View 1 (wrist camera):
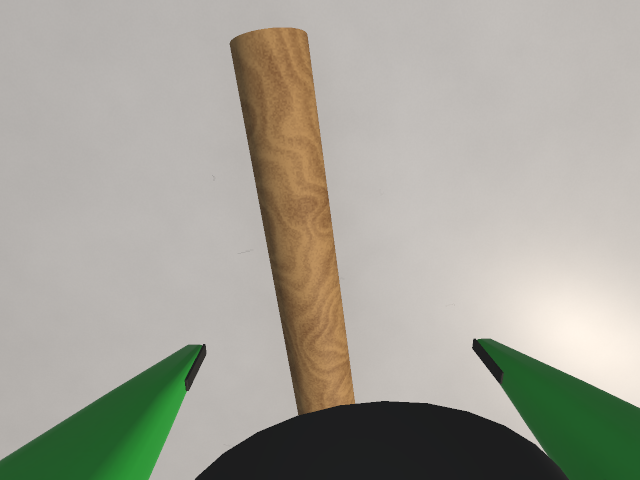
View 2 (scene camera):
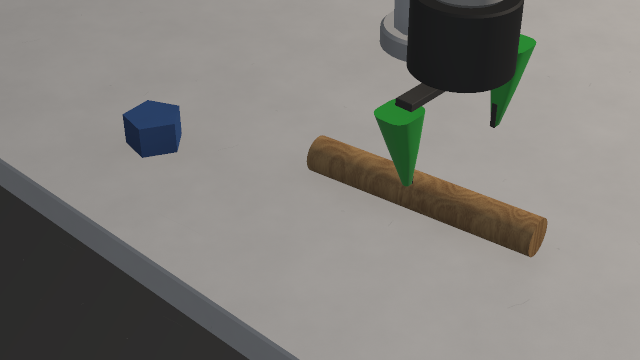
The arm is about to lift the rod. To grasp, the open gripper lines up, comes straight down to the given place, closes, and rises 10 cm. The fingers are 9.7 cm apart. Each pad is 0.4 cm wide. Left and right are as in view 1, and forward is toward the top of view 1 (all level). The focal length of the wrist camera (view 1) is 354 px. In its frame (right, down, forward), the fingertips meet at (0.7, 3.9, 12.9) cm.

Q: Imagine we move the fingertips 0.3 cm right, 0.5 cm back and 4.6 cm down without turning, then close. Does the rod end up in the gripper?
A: Yes

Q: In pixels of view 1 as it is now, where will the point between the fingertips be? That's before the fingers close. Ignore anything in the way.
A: (338, 303)

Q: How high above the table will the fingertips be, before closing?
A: 0.4 cm

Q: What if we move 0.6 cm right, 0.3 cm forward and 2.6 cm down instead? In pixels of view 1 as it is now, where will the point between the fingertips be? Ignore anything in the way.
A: (349, 306)

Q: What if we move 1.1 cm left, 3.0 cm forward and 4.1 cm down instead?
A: (310, 236)

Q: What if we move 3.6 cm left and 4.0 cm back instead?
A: (247, 436)
